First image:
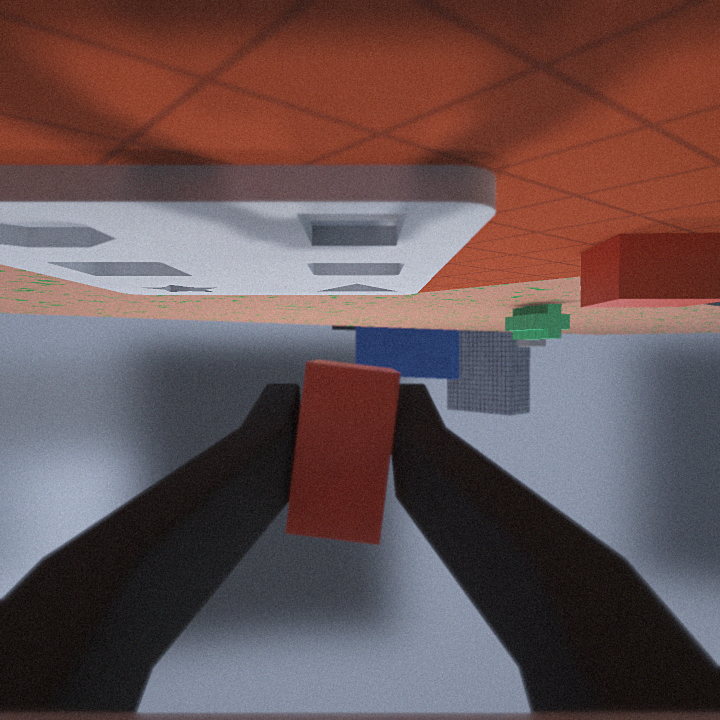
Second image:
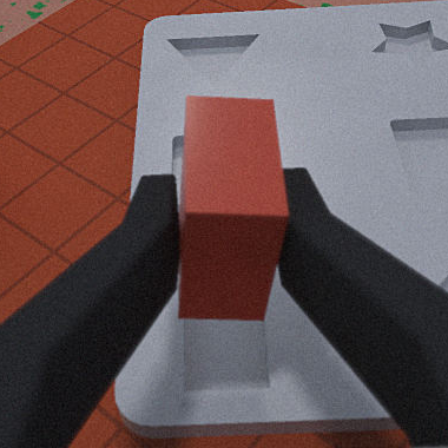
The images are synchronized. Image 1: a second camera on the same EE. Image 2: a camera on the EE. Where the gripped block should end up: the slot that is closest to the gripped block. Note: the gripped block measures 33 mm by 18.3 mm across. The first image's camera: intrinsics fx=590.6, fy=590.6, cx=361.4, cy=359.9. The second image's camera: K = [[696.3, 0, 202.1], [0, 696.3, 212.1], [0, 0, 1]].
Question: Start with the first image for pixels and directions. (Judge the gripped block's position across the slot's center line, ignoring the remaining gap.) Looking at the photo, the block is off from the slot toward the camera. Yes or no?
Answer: Yes

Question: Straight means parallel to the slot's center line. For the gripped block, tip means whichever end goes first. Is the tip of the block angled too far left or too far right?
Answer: Too far right

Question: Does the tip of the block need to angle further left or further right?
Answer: Further left

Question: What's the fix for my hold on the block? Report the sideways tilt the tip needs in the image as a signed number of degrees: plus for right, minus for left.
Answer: -7°
